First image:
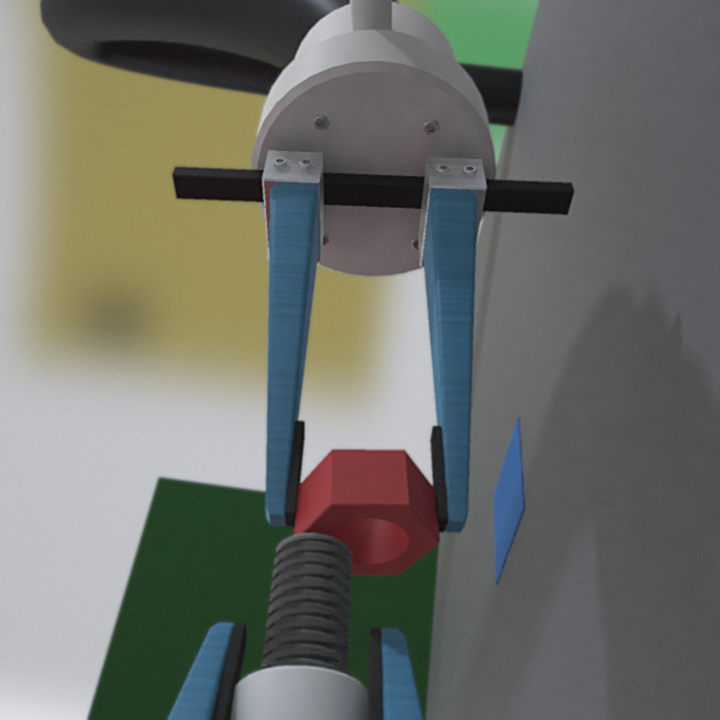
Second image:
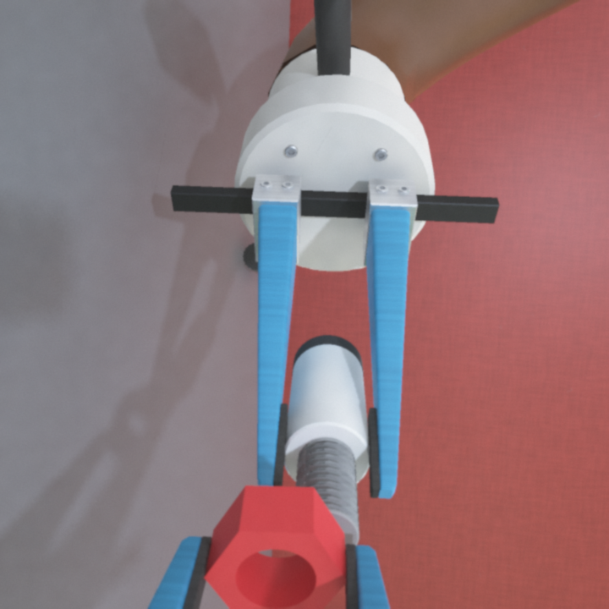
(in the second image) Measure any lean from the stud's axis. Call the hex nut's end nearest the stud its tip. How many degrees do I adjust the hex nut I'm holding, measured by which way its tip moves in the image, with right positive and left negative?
2°
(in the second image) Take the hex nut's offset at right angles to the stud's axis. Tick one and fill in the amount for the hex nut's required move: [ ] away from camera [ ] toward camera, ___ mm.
Away from camera, 2.4 mm
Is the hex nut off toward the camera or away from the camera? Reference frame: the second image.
toward the camera
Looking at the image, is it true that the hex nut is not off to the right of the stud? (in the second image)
Yes
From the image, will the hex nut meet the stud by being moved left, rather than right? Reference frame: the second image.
No
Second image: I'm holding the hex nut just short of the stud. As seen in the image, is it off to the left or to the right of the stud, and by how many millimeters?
To the left, 10.8 mm
